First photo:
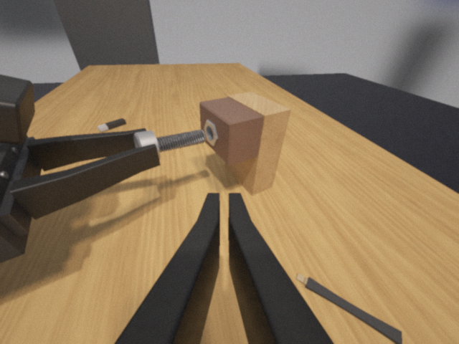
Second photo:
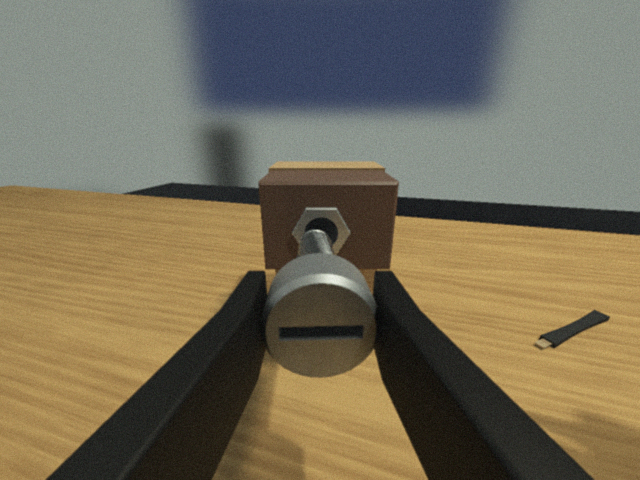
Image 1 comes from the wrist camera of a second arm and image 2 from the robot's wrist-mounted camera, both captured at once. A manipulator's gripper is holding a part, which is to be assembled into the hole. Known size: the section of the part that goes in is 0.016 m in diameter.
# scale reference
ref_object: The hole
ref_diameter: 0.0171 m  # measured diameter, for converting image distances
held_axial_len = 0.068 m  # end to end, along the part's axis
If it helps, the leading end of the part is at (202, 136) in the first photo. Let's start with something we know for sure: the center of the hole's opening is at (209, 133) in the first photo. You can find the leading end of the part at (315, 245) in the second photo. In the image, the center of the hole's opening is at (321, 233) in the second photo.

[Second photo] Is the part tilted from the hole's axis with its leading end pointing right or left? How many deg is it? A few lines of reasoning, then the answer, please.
Leading end at (315, 245)
50 mm back along its center line: (318, 296)
If it were straight, that would be at (312, 306)
The difference has a component of 6.0 px right
At about 3.22 px/mm, that's 6.0 / 3.22 = 1.9 mm
Its back end leans asin(1.9 / 50) = 2° that way, so its leading end points left
Answer: Left, 2°

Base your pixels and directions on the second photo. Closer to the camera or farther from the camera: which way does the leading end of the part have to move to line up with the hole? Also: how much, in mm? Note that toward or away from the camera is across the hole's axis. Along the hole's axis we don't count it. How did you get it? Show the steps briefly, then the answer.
The second photo: leading end at (315, 245), hole at (321, 233)
The first photo: leading end at (202, 136), hole at (209, 133)
Let g be the gap along the axis, d the offset away from the second photo's camera, and s the offset to the right in the second photo
s ≈ -2.9 mm
In the second photo it looks 5.3 mm out along the axis: 0.35 g + 0.94 d + 0.03 s = 5.3
In the first photo it looks 8.8 mm out along the axis: 0.91 g + 0.21 d - 0.35 s = 8.8
Solving: g = 7.9 mm, d = 2.8 mm
Answer: Closer, 2.8 mm

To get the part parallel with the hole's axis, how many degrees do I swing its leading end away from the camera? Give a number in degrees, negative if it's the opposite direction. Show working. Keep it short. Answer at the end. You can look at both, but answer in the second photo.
If it were straight, the part would be seen about 23° from end-on
It's seen about 19° from end-on
Its back end leans 23 - 19 = 4° closer to the camera, so its leading end points farther from the camera
Answer: -4

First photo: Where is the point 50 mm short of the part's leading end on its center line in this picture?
(157, 145)

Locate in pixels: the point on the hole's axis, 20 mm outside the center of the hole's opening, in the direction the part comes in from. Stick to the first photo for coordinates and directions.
(193, 137)

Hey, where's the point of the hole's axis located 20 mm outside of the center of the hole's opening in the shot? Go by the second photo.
(321, 249)

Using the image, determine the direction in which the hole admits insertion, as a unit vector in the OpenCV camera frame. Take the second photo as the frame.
[0.00, -0.37, 0.93]

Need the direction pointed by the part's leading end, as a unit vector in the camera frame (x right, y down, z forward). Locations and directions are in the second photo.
[-0.04, -0.30, 0.95]

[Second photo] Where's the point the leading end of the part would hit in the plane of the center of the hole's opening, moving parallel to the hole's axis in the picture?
(315, 239)

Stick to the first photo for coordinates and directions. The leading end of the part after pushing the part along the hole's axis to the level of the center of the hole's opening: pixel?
(208, 134)

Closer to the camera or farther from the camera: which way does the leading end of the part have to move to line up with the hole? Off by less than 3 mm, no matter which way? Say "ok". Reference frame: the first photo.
Closer

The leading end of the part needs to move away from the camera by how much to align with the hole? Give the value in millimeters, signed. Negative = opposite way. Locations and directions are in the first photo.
-3.9

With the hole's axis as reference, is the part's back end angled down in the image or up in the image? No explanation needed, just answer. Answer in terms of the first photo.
Up

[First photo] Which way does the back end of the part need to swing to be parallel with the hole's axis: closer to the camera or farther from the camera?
Farther
